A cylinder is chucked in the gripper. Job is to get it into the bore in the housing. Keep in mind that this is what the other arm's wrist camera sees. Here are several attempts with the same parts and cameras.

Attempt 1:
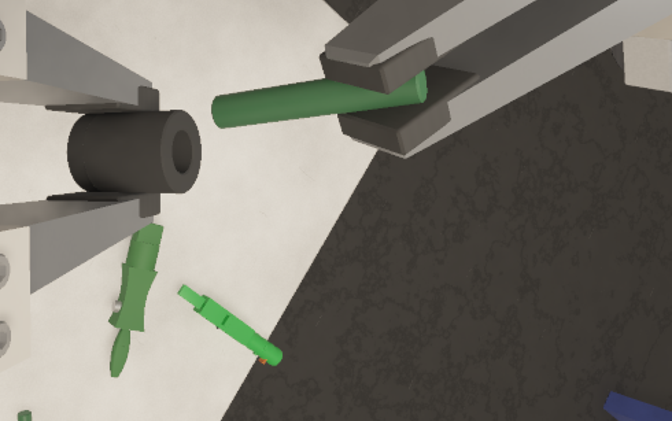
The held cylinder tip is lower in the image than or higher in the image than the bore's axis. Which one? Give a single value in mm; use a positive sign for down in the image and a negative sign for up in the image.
-8.3
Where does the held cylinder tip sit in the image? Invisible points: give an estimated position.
(218, 112)
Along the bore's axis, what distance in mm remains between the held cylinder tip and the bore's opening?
5.9 mm

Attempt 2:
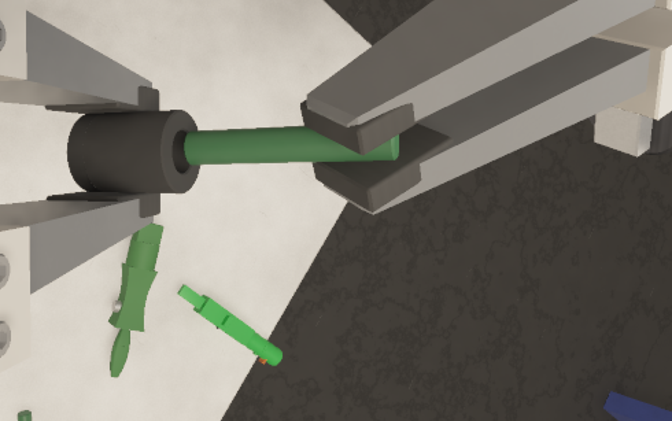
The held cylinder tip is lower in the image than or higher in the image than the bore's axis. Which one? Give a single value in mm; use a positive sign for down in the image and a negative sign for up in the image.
-0.8
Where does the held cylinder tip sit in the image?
(190, 148)
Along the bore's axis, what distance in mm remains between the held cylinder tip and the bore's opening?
0.9 mm
